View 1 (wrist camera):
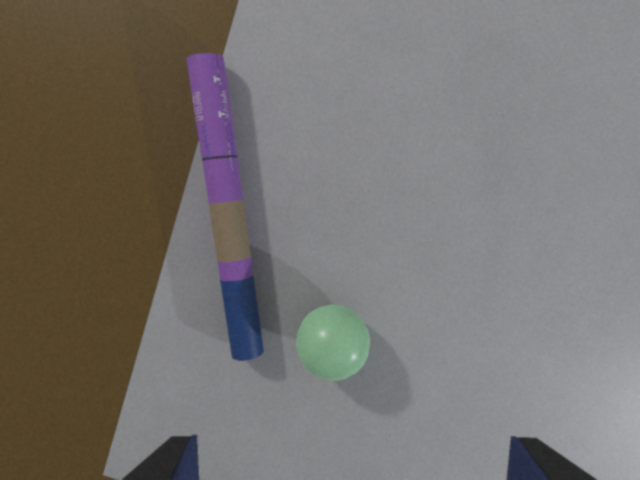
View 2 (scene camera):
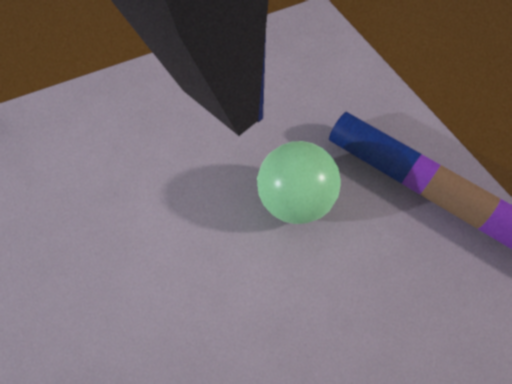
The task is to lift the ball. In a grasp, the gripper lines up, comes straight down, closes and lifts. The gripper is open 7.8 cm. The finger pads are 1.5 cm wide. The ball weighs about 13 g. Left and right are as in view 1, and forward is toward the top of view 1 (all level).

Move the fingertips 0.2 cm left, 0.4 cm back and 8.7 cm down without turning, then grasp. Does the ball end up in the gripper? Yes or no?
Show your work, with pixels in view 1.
Open fingertips: (249, 334) and (416, 335)
Their height above the table: 2.0 cm
Way in: clear.
The fingers overlap it by 1.5 cm from their tips.
Width at the pads: 3.3 cm
Once gripped, the pads press on it about 10° from head-on.
Weight: about 13 g
Center of mass: (333, 341), 0.5 cm horizontally from the middle of where it's gripped
The pads can hold that.
Answer: Yes

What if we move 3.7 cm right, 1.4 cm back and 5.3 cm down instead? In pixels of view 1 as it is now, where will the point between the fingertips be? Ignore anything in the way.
(435, 394)

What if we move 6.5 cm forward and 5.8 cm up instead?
(429, 264)
